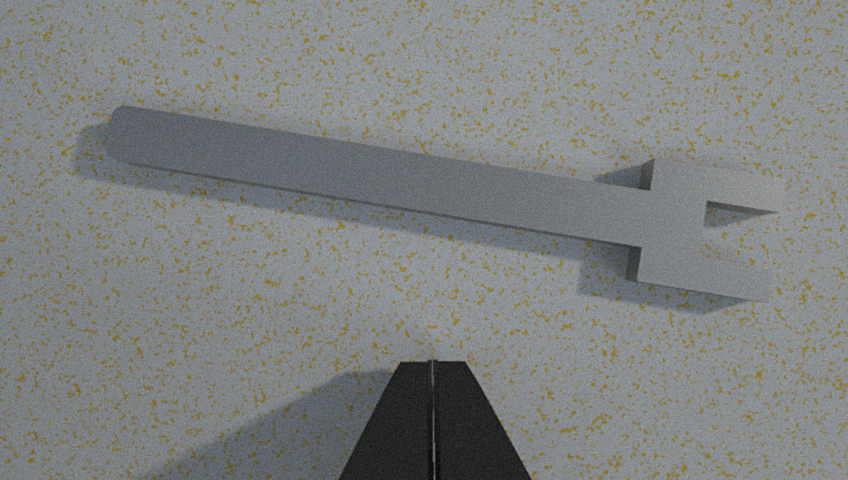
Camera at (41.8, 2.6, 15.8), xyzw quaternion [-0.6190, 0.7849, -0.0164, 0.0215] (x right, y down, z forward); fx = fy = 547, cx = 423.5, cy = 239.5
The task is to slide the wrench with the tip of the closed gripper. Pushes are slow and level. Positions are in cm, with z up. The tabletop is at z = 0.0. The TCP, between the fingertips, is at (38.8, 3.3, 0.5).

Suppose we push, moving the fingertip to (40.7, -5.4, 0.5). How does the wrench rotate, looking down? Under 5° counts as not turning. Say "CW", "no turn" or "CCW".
CCW

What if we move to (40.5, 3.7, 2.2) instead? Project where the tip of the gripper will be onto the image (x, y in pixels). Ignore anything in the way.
(399, 327)

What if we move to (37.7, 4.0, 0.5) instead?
(417, 424)

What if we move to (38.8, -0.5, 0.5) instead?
(567, 346)
